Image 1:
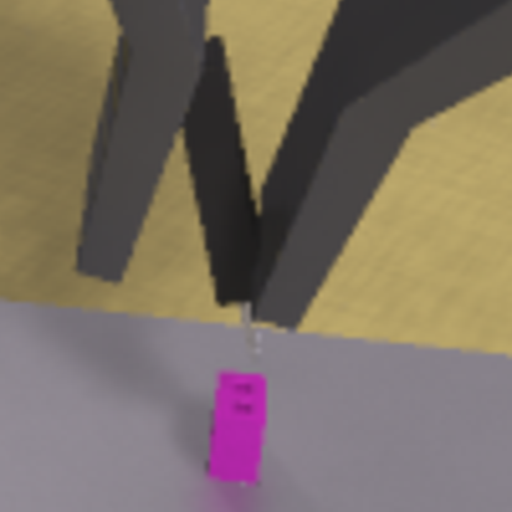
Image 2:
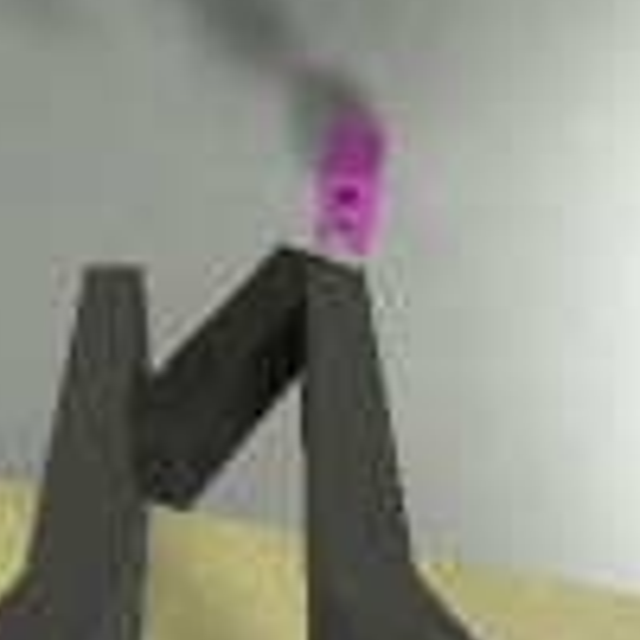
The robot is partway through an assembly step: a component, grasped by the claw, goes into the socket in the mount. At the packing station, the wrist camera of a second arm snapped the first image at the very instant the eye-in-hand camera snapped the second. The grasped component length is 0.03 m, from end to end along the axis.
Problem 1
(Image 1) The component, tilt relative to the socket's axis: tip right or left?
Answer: Right
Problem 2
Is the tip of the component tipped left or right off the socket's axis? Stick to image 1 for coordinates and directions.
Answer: Right
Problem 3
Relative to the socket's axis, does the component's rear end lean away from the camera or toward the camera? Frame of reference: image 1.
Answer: Away
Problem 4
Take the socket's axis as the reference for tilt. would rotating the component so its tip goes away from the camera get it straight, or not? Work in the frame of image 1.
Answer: yes
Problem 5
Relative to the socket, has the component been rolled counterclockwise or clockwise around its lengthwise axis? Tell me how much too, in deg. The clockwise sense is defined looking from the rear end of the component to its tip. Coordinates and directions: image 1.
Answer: Unclear from this view: probably between 25.0° clockwise and 10.0° counterclockwise. A closer look or another angle would help.
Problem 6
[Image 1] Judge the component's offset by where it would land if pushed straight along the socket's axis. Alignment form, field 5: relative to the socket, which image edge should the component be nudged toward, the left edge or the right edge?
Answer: Left edge
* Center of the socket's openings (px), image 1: [241, 396]
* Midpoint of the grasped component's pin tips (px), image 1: [255, 351]
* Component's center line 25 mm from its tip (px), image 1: [206, 103]
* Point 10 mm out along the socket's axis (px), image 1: [254, 304]
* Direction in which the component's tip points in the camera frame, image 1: [0.21, 0.87, 0.44]
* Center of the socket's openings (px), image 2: [343, 214]
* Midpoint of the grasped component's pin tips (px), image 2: [342, 250]
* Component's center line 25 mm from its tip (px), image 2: [190, 420]
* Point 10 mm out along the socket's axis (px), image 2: [323, 287]
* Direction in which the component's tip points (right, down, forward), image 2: [0.46, -0.47, 0.75]
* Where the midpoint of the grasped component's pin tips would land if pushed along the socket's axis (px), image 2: [351, 215]
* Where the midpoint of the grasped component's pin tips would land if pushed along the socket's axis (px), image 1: [249, 396]
